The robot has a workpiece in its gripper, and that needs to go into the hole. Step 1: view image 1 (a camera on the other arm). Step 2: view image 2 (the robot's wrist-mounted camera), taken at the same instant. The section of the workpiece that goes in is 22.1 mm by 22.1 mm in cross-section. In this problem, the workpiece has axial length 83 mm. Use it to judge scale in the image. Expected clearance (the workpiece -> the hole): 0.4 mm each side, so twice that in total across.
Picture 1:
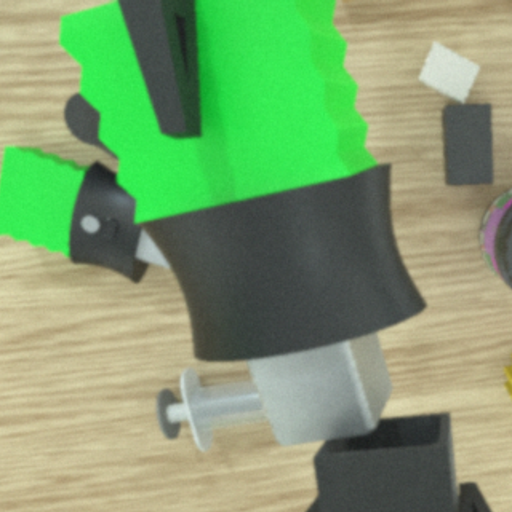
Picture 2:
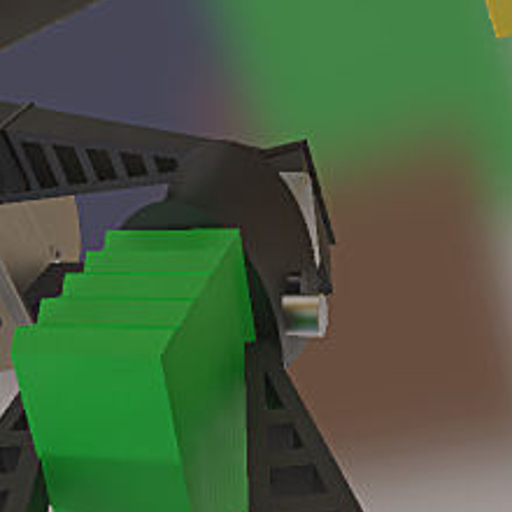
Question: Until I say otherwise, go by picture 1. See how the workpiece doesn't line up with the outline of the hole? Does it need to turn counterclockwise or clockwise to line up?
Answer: counterclockwise
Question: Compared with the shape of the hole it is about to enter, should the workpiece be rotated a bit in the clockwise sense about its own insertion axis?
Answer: No
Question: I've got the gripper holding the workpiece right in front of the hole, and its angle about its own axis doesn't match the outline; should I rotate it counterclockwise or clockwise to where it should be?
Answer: Rotate it 7° counterclockwise.
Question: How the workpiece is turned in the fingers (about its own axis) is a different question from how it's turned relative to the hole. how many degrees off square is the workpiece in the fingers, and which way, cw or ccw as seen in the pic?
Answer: 3° ccw
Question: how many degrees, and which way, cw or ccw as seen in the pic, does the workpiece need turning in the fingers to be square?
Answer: 3° cw
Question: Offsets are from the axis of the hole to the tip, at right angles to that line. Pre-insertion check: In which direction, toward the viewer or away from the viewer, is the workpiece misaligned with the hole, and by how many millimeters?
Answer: Away from the viewer, 6 mm
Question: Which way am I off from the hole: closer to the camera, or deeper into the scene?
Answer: Deeper into the scene.
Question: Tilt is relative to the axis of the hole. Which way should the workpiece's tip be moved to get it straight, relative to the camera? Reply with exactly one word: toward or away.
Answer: toward
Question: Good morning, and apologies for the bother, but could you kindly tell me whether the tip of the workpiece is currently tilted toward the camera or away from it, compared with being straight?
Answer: Away
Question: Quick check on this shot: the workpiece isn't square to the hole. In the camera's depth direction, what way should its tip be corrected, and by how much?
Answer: Toward the camera, 10°
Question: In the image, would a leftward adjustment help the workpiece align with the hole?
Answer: No
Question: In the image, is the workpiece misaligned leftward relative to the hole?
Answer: Yes
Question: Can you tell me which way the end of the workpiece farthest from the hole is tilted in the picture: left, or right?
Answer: Left
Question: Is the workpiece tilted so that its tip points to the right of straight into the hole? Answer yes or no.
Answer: yes
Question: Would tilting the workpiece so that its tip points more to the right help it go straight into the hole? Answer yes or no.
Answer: no
